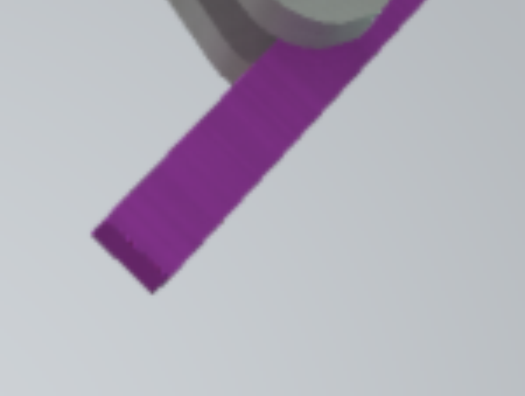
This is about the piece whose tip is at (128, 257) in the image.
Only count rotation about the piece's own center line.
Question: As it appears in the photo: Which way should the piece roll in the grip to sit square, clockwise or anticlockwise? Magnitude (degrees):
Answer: 8° anticlockwise
